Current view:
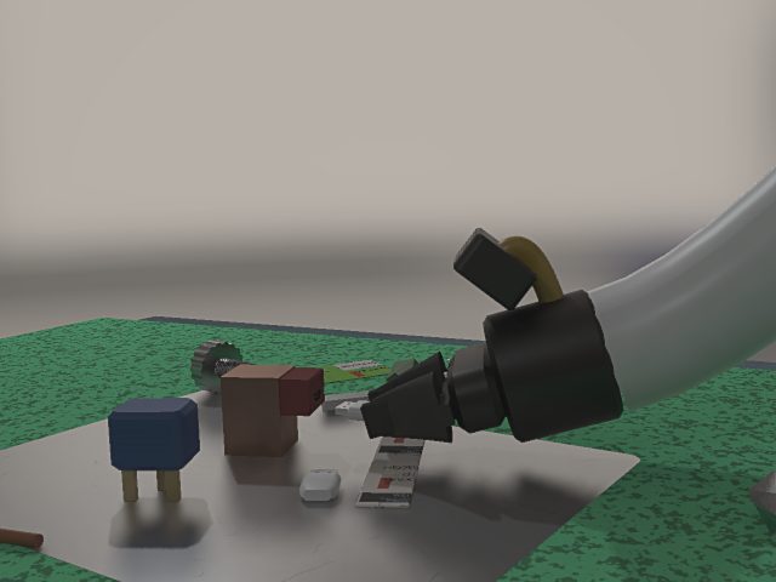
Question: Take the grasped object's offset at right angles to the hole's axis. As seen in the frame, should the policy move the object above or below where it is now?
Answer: Above
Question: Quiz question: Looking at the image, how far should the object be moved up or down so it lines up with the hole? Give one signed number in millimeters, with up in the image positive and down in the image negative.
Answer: +7 mm
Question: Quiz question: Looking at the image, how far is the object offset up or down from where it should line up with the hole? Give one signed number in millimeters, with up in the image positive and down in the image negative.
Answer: -7 mm
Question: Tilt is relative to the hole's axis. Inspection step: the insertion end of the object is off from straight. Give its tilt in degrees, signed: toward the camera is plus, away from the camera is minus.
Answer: -10°
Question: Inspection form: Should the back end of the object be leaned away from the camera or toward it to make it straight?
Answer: The back end should be leaned 10° away from the camera.
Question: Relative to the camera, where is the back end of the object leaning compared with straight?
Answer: Toward the camera
